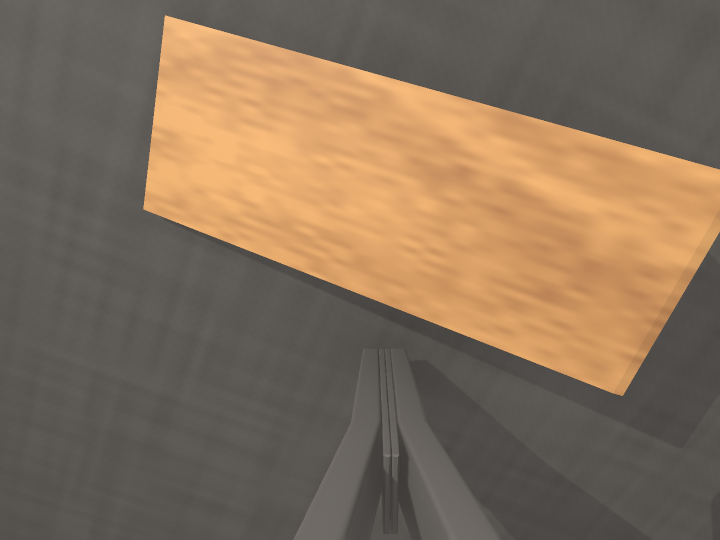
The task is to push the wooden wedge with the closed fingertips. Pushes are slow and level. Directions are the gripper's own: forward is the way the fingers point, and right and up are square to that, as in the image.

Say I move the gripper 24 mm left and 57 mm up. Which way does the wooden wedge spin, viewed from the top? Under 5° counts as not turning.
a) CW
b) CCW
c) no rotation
a

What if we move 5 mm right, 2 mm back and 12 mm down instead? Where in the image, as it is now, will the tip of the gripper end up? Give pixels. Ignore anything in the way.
[403, 422]

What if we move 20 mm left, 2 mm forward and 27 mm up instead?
[301, 279]
